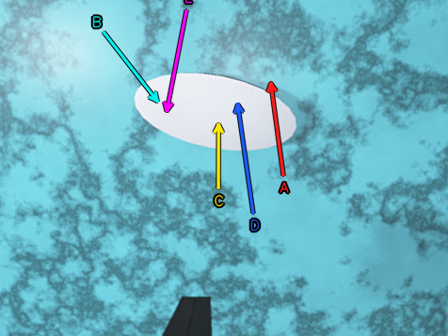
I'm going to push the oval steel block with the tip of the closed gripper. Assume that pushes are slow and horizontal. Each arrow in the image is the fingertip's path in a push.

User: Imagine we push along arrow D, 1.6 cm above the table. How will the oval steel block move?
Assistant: It slides, and turns counterclockwise by about 25° (seen from above).
